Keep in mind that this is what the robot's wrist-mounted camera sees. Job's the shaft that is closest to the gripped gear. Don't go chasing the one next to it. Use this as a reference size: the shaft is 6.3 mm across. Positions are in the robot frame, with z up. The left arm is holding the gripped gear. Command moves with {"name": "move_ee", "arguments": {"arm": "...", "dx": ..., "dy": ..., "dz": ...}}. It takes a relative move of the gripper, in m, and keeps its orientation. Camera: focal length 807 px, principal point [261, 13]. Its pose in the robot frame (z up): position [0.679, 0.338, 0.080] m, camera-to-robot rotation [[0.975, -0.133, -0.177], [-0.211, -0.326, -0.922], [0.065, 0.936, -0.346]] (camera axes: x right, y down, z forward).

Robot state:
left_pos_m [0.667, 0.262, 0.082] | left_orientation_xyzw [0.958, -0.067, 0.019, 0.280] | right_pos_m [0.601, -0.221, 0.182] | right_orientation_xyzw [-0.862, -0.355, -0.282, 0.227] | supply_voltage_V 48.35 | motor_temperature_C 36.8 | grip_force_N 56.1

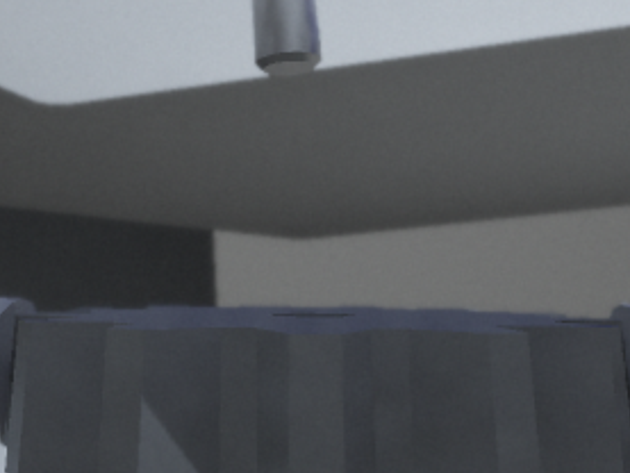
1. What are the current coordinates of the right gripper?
[0.601, -0.221, 0.182]
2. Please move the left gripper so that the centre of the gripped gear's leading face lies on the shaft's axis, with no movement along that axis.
{"name": "move_ee", "arguments": {"arm": "left", "dx": 0.000, "dy": 0.004, "dz": 0.000}}
